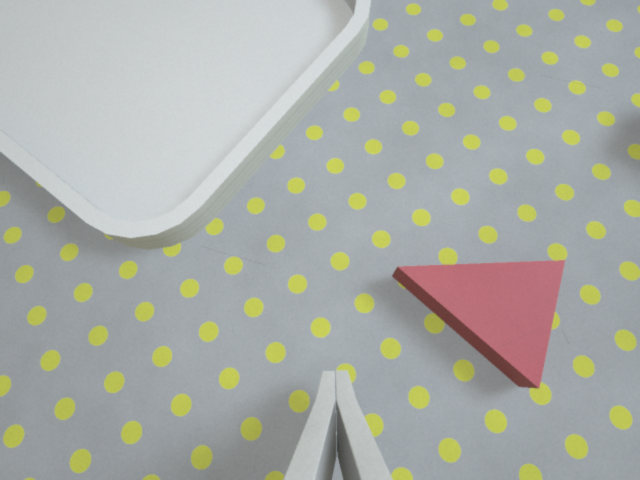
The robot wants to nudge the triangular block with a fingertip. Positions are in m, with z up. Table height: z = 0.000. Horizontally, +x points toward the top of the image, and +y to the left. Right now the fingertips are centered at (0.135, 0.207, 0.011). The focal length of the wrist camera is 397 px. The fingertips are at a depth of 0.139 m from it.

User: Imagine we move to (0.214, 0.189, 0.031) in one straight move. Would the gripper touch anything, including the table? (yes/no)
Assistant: no

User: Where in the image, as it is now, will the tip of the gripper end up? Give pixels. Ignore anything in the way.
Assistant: (383, 168)
